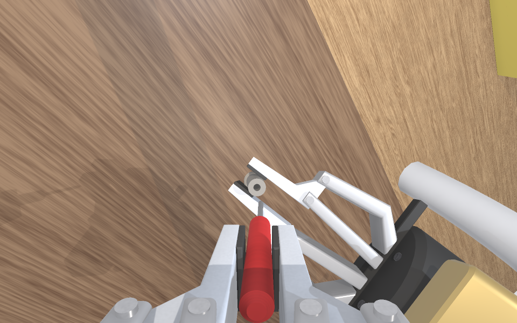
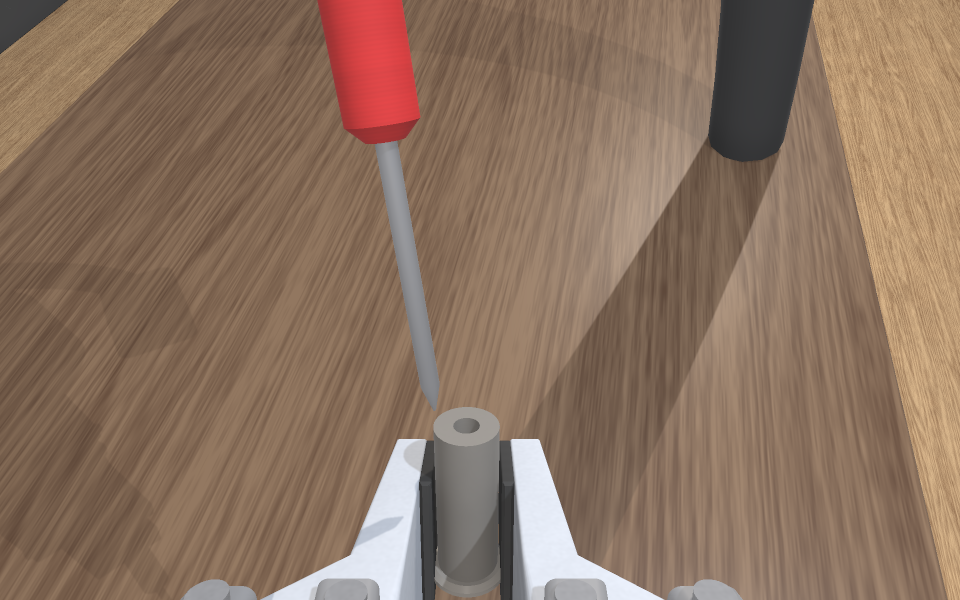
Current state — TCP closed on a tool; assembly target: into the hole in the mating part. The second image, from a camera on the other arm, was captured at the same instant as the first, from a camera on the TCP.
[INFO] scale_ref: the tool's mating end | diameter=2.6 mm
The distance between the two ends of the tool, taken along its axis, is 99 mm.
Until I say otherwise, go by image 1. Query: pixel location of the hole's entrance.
[257, 187]

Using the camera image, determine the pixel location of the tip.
[260, 201]

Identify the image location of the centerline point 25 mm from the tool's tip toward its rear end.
[260, 215]

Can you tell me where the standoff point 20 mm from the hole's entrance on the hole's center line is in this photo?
[259, 193]

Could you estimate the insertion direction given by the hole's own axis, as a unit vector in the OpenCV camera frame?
[-0.08, -0.06, 1.00]

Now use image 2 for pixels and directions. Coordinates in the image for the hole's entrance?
[466, 425]

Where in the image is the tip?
[434, 410]

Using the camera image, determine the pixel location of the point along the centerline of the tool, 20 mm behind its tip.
[410, 275]

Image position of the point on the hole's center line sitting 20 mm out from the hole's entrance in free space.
[465, 304]

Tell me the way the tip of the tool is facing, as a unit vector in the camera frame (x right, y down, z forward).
[0.13, 0.92, 0.37]

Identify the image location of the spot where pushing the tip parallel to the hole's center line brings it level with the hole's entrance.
[436, 447]

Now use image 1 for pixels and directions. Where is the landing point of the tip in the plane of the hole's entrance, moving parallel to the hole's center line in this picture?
[259, 199]

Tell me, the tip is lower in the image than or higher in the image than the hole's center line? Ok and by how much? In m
lower, 0.007 m

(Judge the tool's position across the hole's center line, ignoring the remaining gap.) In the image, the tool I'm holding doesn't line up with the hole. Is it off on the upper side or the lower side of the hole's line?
lower

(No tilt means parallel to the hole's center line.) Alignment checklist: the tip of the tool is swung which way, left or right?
right

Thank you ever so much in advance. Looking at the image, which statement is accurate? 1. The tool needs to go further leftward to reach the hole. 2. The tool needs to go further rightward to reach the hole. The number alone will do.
1

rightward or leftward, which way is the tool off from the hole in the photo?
rightward

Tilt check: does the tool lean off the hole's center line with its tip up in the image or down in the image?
up

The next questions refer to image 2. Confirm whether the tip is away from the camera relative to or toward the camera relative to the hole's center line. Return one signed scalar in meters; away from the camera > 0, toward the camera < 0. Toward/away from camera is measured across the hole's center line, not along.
-0.005

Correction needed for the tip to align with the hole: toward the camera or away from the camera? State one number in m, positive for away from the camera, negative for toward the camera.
+0.005
